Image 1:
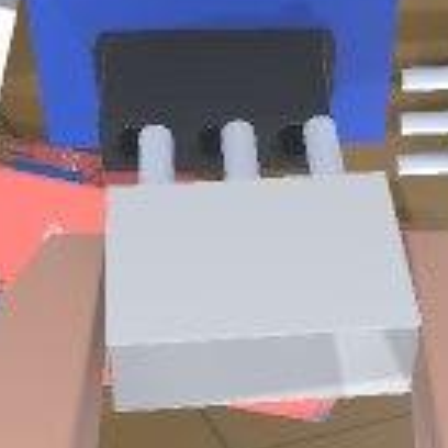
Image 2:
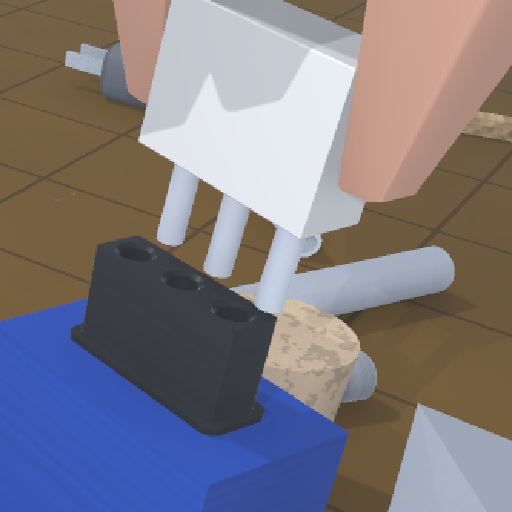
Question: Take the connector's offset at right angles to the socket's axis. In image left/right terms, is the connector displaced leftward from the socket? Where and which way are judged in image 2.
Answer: No

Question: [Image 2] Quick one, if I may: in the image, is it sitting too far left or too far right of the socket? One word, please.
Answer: right

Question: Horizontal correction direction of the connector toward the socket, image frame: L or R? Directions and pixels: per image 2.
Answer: L

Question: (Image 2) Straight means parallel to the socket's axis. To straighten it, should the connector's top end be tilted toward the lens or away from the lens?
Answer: Away from the lens, 2 degrees.

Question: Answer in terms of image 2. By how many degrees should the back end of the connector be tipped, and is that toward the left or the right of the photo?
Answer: 2°, toward the left.

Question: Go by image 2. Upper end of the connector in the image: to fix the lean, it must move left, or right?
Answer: left

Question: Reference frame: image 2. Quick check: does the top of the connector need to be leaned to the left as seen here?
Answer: Yes.
